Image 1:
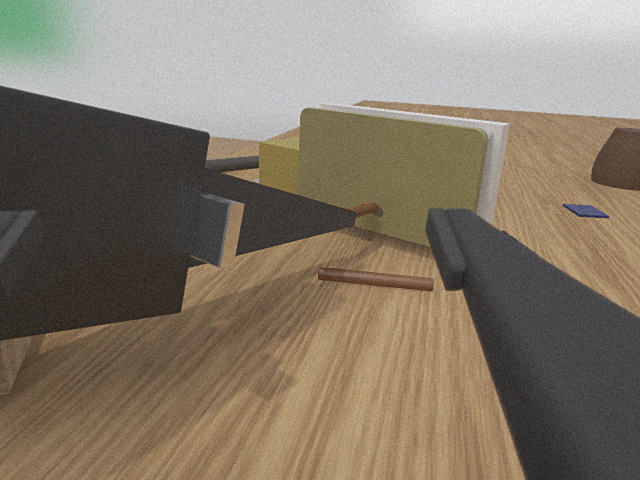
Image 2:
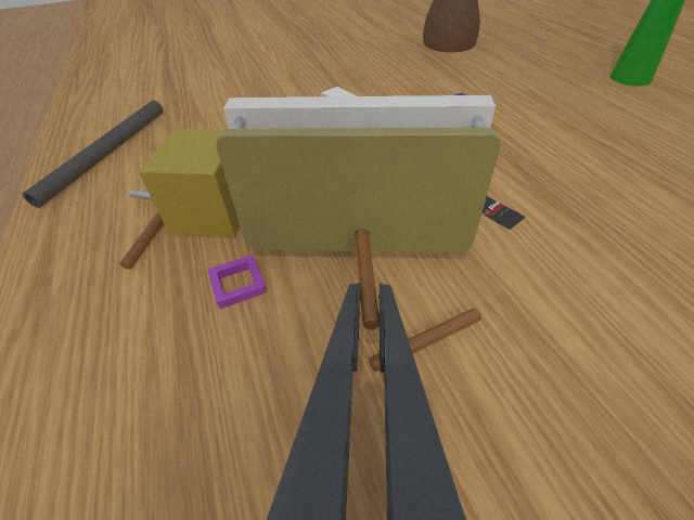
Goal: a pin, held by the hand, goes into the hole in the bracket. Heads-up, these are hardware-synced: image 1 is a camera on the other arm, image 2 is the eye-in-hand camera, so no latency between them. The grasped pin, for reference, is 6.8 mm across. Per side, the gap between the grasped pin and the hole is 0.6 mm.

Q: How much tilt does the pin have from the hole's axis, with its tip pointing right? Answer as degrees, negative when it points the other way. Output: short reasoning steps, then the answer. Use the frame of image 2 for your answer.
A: Tip at [362, 235]
50 mm back along its center line: [369, 308]
If it were straight, that would be at [359, 315]
The difference has a component of 10.2 px right
At about 2.4 px/mm, that's 10.2 / 2.4 = 4.2 mm
Its back end leans asin(4.2 / 50) = 5° that way, so its tip points left
=> -5
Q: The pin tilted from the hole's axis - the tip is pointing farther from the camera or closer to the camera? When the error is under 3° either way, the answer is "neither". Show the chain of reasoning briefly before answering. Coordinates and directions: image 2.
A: Tip at [362, 235]
50 mm back along its center line: [369, 308]
If it were straight, that would be at [359, 315]
The difference has a component of 6.9 px closer to the camera
At about 1.41 px/mm, that's 6.9 / 1.41 = 4.9 mm
Its back end leans asin(4.9 / 50) = 6° that way, so its tip points farther from the camera
=> farther
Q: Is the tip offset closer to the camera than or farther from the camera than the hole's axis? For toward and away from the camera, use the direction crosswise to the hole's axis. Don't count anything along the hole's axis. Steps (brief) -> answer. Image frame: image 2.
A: Image 2: tip at [362, 235], hole at [362, 234]
Image 1: tip at [373, 206], hole at [377, 212]
Let g be the gap along the axis, d the offset away from image 2's camera, and s the offset to the right in image 2
s ≈ 0.1 mm
In image 2 it looks 0.4 mm out along the axis: 0.68 g + 0.73 d = 0.4
In image 1 it looks -3.8 mm across the axis (down is positive): 0.84 d + 0.54 s = -3.8
Solving: g = 5.5 mm, d = -4.6 mm
=> closer
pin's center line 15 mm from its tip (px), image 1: [362, 209]
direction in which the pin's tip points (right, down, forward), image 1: [0.52, -0.17, 0.83]
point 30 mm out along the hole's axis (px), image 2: [360, 277]
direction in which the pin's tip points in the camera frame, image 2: [-0.03, -0.66, 0.75]
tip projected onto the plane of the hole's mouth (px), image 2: [362, 227]
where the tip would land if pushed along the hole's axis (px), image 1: [378, 205]
